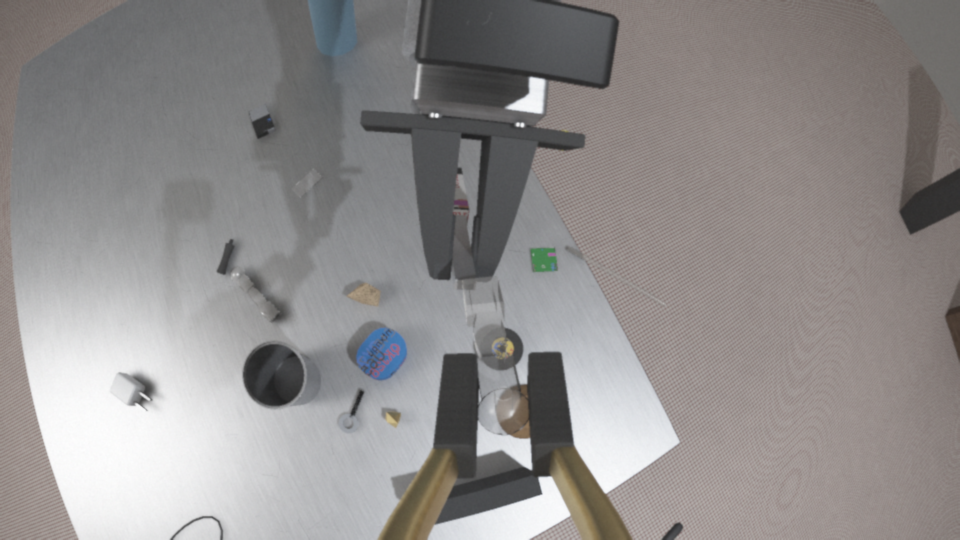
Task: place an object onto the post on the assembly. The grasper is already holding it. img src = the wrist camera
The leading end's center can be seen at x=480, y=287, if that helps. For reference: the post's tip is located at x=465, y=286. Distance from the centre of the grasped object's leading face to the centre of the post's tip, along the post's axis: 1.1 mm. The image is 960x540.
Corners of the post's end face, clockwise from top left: x=457, y=283, x=474, y=284, x=473, y=290, x=456, y=289
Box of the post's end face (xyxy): [456, 283, 474, 290]
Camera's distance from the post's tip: 18.4 cm
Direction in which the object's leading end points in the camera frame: [-0.11, -0.55, 0.83]
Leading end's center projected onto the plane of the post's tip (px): x=480, y=286
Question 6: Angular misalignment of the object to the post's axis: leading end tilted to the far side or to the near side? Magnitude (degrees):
Far side, 1°
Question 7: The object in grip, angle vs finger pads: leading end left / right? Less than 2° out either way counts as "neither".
Left
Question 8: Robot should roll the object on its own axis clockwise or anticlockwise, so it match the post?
clockwise
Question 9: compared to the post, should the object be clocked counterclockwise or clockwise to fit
clockwise
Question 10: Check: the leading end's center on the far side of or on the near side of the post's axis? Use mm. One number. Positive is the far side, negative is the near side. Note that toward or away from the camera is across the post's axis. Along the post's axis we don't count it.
1.0
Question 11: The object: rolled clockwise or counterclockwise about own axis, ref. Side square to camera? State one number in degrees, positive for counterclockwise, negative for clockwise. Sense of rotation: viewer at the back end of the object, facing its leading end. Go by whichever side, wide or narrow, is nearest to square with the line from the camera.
-6
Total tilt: 1°
